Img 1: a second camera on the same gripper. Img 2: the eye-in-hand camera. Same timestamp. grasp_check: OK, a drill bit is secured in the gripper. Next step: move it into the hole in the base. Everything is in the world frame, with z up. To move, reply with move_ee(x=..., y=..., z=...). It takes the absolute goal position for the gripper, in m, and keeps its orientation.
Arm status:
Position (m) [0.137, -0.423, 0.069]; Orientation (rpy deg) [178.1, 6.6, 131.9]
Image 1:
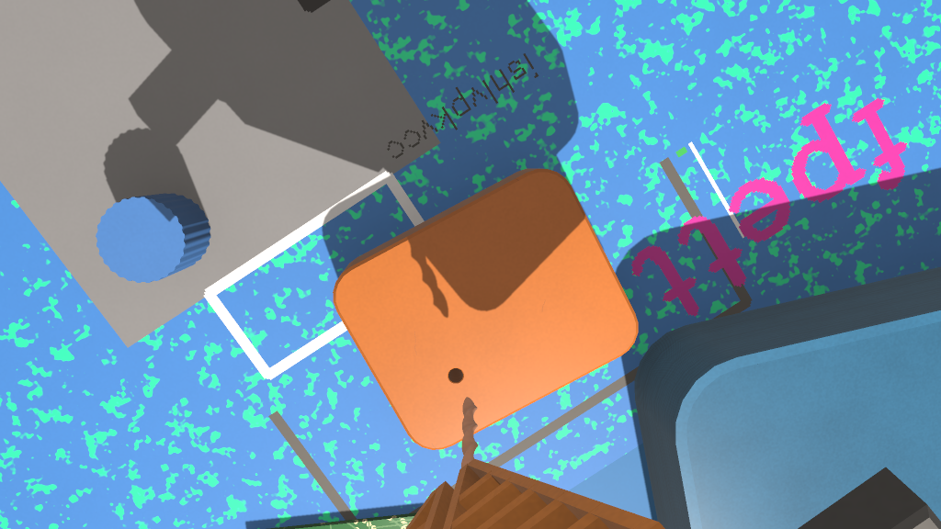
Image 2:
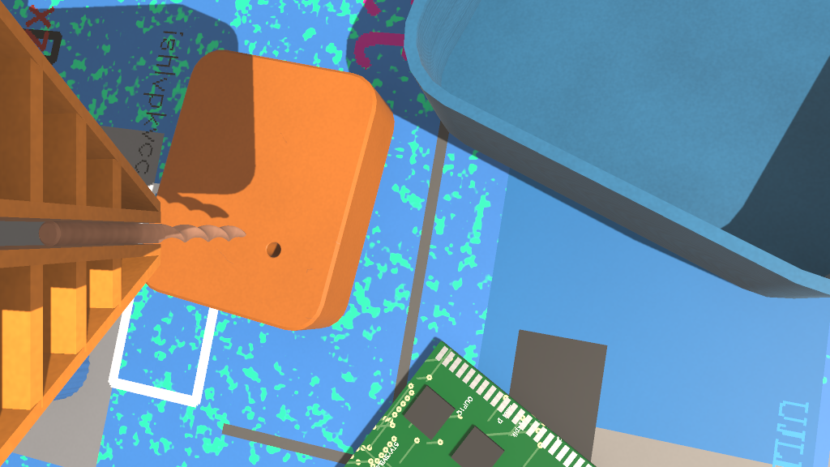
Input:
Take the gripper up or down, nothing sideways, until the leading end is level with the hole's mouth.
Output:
move_ee(x=0.137, y=-0.423, z=0.050)
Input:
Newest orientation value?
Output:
[178.1, 6.6, 131.9]
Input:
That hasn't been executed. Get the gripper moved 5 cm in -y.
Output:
move_ee(x=0.137, y=-0.473, z=0.069)
